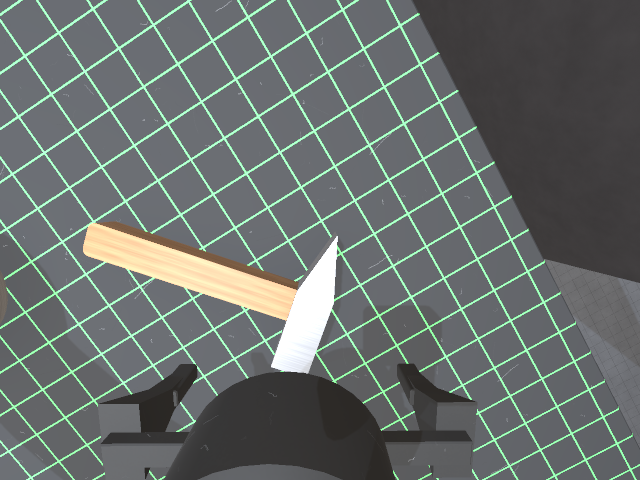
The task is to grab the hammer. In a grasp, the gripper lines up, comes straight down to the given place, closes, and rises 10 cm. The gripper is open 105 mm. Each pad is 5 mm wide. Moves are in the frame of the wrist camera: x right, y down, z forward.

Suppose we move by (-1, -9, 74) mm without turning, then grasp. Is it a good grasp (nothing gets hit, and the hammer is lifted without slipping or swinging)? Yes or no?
Yes

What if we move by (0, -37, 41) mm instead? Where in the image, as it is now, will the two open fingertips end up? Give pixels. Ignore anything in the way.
(223, 287) and (380, 287)

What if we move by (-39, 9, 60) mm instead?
(179, 345) and (322, 344)
